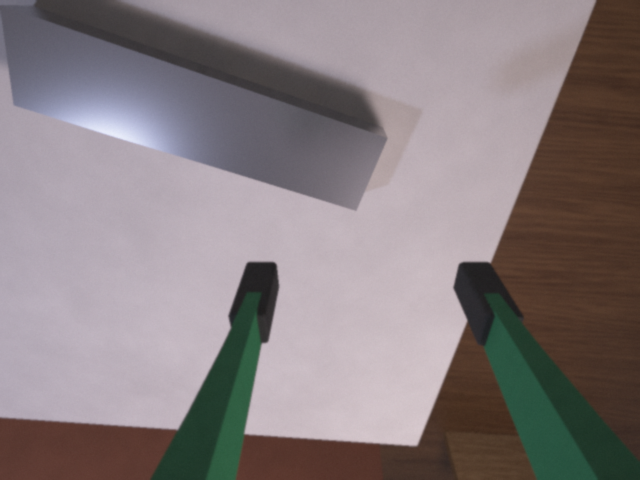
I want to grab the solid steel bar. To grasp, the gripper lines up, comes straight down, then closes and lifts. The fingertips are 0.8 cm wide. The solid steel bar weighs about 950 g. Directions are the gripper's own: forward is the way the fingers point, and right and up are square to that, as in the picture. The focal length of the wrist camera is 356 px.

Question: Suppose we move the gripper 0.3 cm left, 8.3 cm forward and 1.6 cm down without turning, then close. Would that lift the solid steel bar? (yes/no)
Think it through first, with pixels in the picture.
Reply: Open fingertips: (294, 202) and (397, 202)
Their height above the table: 1.0 cm
Way in: clear.
The fingers overlap it by 0.8 cm from their tips.
They meet a corner or a slope.
That's too steep for friction to hold.
Answer: no
